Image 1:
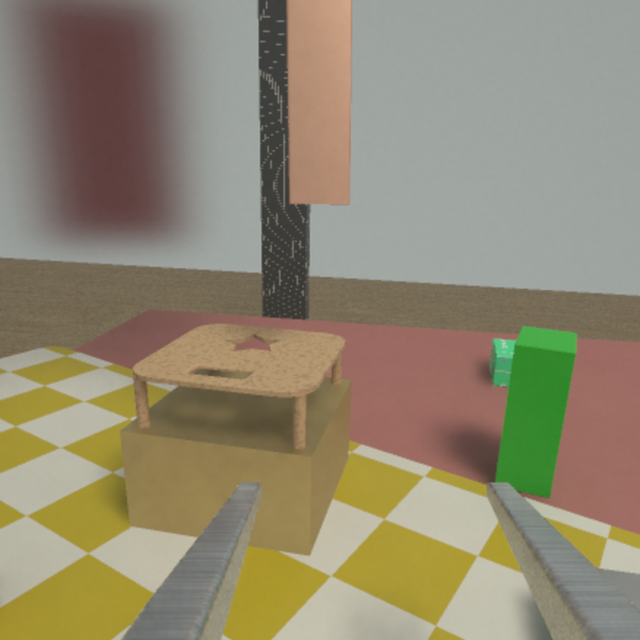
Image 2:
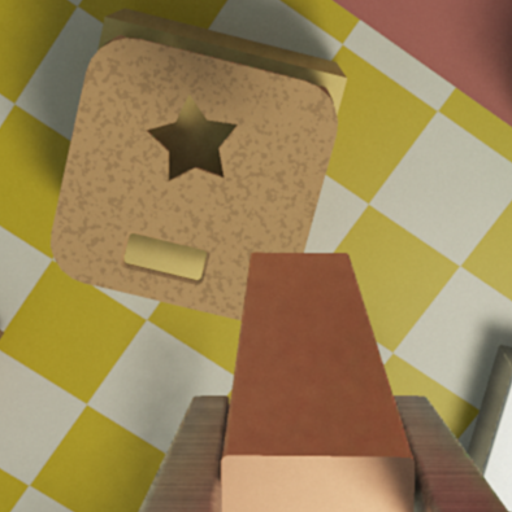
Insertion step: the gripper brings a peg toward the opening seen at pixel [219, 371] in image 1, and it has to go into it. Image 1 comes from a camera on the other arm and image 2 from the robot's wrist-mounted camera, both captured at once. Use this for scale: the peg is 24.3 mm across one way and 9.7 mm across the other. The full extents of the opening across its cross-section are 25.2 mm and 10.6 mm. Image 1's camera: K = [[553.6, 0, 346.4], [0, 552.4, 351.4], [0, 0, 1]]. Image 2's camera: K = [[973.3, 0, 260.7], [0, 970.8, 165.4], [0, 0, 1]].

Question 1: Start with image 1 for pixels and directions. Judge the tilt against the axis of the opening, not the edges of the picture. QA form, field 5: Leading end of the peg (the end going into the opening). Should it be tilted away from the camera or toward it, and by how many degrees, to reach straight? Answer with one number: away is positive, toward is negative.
5°
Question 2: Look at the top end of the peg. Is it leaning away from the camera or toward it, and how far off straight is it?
Away from the camera, 5 degrees
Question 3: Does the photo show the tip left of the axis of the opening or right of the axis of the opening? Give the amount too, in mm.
right, 41 mm
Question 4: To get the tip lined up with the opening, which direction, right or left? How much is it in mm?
left, 41 mm
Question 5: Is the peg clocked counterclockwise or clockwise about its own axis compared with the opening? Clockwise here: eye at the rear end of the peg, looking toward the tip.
counterclockwise
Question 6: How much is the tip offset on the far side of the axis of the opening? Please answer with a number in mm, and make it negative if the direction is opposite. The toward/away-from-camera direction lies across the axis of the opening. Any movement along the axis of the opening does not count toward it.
15
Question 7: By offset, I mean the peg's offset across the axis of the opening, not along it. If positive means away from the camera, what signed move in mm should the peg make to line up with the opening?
-15 mm
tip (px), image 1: [319, 204]
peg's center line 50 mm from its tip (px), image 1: [319, 70]
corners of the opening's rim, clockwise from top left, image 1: [185, 372], [196, 363], [253, 369], [243, 378]
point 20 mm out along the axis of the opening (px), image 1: [217, 324]
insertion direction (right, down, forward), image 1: [-0.04, 0.94, 0.33]
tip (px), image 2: [299, 271]
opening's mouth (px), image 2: [164, 258]
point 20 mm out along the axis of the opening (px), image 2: [158, 279]
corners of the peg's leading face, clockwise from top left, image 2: [250, 252], [349, 252], [349, 291], [250, 290]
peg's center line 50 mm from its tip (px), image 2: [304, 333]
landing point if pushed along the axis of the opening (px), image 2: [291, 202]
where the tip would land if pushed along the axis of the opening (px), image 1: [316, 357]
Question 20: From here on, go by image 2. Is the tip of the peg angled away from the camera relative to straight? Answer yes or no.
yes
